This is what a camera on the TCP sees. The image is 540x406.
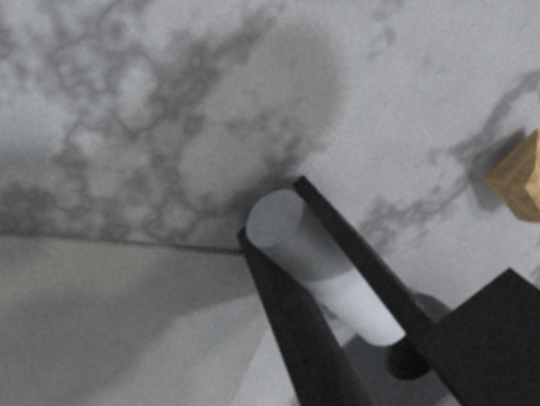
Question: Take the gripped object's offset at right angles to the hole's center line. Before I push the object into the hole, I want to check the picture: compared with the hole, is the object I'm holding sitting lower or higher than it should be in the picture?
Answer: higher
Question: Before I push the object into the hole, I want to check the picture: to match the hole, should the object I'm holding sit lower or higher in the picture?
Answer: lower
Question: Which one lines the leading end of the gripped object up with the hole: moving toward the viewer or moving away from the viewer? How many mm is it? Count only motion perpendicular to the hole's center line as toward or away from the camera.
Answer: toward, 2.5 mm
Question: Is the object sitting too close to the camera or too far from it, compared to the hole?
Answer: Too far
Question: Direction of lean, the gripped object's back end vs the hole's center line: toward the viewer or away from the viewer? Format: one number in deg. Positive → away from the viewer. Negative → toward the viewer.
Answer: -2.8
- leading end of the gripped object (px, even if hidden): (387, 323)
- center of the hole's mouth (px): (409, 350)
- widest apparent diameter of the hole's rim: 61 px
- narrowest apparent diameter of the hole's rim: 55 px
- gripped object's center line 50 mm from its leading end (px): (287, 230)
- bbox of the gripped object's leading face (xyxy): [368, 304, 407, 342]
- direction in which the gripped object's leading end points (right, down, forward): [0.66, 0.51, 0.55]
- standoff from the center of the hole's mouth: 10.5 mm
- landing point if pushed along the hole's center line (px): (408, 335)
